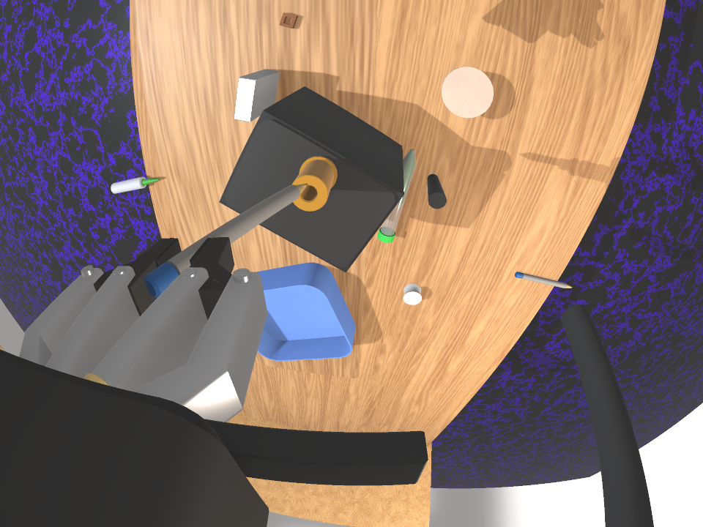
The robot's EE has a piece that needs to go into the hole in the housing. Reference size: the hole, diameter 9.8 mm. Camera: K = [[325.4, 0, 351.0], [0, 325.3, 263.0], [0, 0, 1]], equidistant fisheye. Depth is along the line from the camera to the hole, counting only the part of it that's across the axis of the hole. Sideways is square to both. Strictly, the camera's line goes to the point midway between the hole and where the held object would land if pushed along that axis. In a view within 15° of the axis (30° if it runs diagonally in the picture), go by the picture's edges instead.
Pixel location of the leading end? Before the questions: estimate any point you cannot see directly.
(307, 184)

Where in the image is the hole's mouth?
(308, 193)

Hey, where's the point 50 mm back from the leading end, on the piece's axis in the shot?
(249, 219)

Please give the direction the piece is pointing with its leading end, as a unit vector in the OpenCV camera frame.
[0.36, -0.48, 0.80]

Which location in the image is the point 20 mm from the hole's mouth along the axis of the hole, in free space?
(302, 205)

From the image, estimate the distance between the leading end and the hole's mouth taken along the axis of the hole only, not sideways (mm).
14.6 mm

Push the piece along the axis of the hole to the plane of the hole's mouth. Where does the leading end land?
(311, 176)

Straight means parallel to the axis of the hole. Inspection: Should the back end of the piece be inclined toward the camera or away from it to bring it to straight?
The back end should be inclined 10° toward the camera.

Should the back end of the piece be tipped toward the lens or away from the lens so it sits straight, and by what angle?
Toward the lens, 10°

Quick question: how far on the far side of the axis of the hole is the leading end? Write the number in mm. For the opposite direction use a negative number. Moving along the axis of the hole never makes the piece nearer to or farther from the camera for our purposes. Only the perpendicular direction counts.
-10.0

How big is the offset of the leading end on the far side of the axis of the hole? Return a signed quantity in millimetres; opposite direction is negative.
-10.0

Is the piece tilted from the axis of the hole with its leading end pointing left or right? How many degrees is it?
Right, 17°

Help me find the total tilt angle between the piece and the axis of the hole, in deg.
19°
